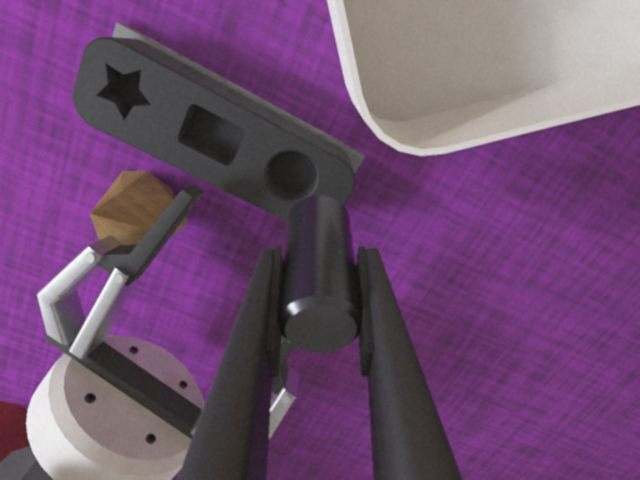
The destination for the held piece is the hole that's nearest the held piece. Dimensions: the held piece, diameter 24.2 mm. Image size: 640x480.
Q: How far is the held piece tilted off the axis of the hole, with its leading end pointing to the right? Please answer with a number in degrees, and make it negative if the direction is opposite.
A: -3
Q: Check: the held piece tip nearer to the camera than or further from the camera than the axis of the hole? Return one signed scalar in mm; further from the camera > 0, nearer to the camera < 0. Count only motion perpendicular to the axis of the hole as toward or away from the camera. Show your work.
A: Leading end at (318, 219), hole at (291, 176)
Gap along the axis ≈ 46.0 mm
Pushed straight in, it lands at (318, 184)
Its miss has a component of 4.0 px further from the camera
Scale that way ≈ 1.99 px/mm
Offset = 4.0 / 1.99 = 2.0 mm
So: 2.0
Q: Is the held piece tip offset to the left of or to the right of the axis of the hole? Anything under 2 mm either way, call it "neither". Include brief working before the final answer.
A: Leading end at (318, 219), hole at (291, 176)
Gap along the axis ≈ 46.0 mm
Pushed straight in, it lands at (318, 184)
Its miss has a component of 28.3 px to the right
Scale that way ≈ 2.06 px/mm
Offset = 28.3 / 2.06 = 13.7 mm
So: Right
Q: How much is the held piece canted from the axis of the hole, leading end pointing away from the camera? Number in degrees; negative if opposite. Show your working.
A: Leading end at (318, 219)
50 mm back along its center line: (320, 317)
If it were straight, that would be at (317, 285)
The difference has a component of 33.8 px further from the camera
At about 2.98 px/mm, that's 33.8 / 2.98 = 11.3 mm
Its rear end leans asin(11.3 / 50) = 13° that way, so its leading end points nearer to the camera
So: -13
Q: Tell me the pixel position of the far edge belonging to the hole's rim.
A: (288, 200)
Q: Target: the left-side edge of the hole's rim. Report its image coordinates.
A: (266, 173)
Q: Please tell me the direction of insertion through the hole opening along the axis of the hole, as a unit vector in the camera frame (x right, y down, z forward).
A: [0.00, -0.42, 0.91]
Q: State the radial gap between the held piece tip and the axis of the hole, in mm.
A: 13.9 mm
